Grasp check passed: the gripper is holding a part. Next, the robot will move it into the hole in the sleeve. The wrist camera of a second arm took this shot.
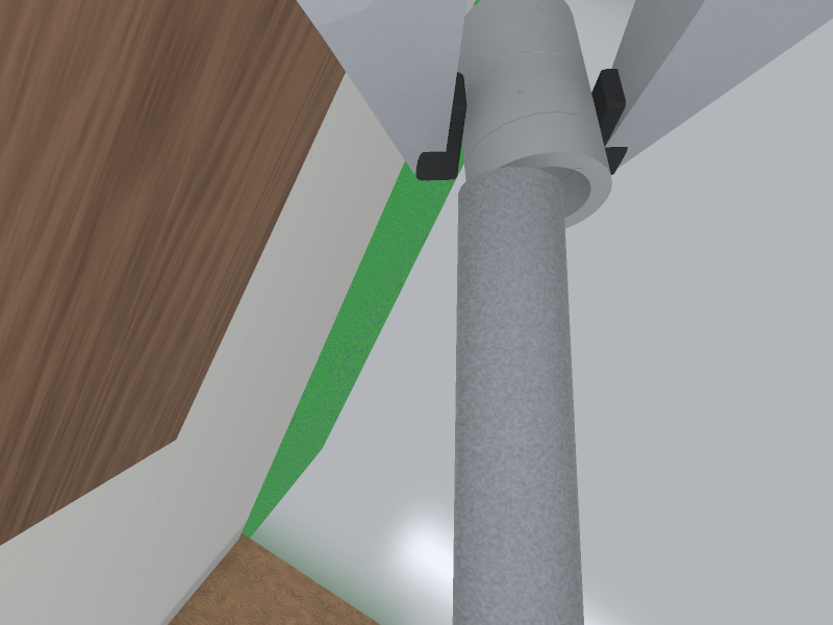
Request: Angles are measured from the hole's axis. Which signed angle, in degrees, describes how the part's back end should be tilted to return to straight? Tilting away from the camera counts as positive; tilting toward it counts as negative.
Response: -6°

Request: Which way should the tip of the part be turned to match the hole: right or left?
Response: Left

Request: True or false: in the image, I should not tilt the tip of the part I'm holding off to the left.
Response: False

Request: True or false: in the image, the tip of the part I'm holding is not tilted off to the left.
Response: True

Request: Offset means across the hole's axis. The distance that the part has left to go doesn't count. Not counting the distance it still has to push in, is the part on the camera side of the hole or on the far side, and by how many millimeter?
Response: On the camera side, 4.6 mm.

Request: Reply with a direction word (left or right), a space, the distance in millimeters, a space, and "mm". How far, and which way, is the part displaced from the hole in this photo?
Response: left 3.7 mm
